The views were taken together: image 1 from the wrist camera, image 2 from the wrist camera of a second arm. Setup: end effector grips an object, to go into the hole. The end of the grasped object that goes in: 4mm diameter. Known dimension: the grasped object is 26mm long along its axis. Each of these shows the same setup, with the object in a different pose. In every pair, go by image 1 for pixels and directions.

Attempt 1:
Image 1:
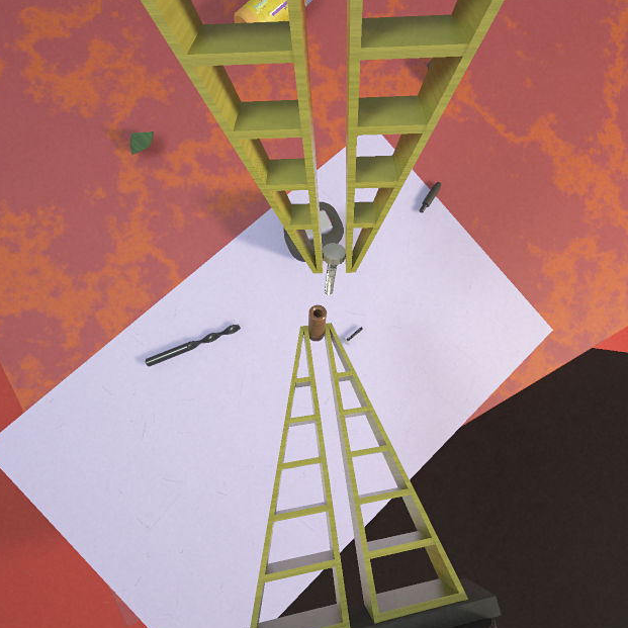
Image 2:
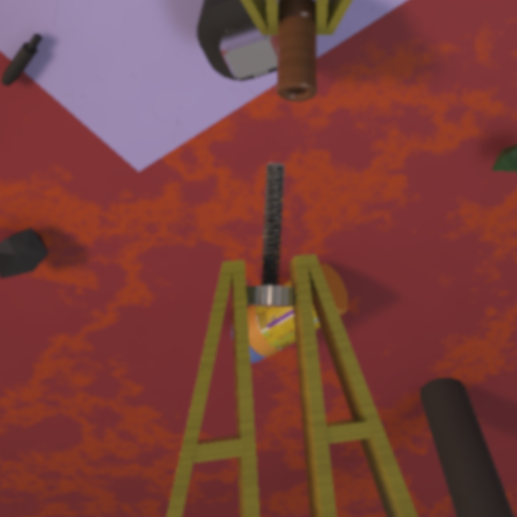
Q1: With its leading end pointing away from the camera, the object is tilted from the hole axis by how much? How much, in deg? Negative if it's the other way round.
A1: -4

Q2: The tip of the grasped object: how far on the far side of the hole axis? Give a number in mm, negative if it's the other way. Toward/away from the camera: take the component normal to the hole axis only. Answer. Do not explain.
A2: 1.8

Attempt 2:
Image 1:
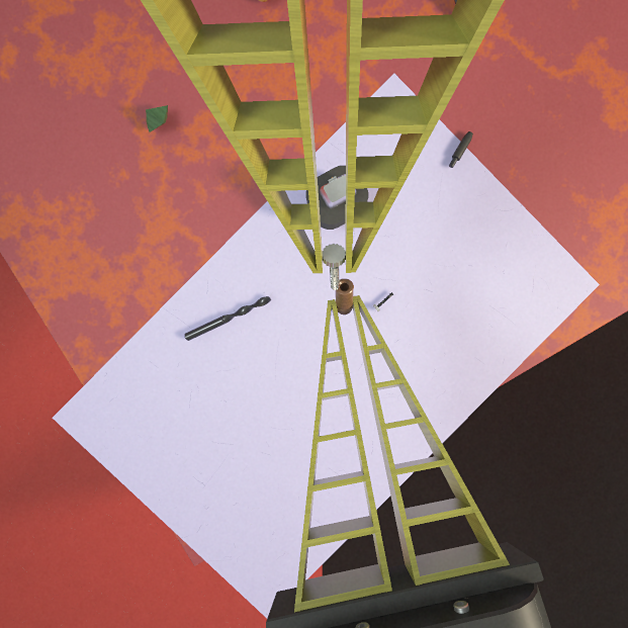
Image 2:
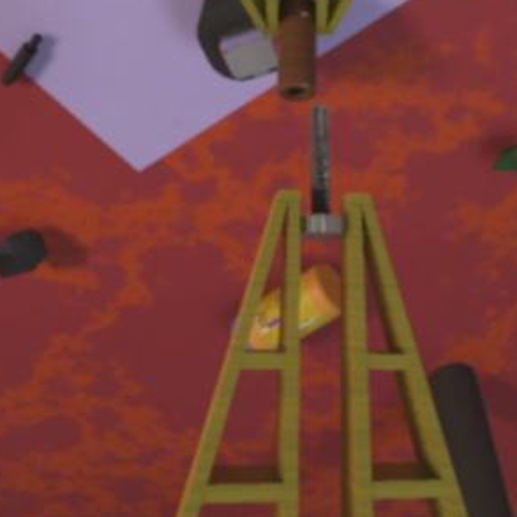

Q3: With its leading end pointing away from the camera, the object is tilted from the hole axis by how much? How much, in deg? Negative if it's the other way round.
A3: -1

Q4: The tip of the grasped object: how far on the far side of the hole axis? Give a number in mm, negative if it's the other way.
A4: -2.4
